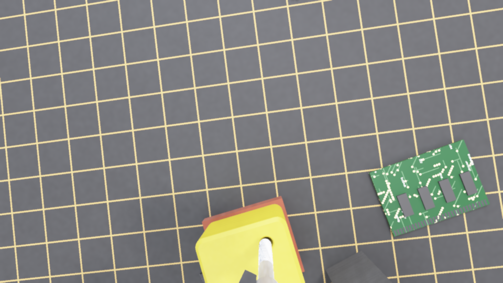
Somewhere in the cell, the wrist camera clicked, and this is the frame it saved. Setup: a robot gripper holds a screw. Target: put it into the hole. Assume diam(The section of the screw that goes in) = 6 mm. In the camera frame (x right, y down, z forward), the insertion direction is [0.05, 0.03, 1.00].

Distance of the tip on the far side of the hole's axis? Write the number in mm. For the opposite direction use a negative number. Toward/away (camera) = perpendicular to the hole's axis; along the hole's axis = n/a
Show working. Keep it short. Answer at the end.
Tip at (265, 244), hole at (266, 243)
Gap along the axis ≈ 8.1 mm
Pushed straight in, it lands at (265, 238)
Its miss has a component of 5.3 px towards the camera
Scale that way ≈ 1.94 px/mm
Offset = 5.3 / 1.94 = 2.7 mm
=> -2.7
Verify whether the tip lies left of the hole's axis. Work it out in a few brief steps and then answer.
Tip at (265, 244), hole at (266, 243)
Gap along the axis ≈ 8.1 mm
Pushed straight in, it lands at (265, 238)
Its miss has a component of 1.5 px left
Scale that way ≈ 1.92 px/mm
Offset = 1.5 / 1.92 = 0.8 mm
=> yes
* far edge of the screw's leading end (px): (265, 250)
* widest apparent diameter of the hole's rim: 13 px
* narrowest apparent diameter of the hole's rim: 13 px
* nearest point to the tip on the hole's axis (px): (267, 250)
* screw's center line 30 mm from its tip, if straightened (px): (266, 276)
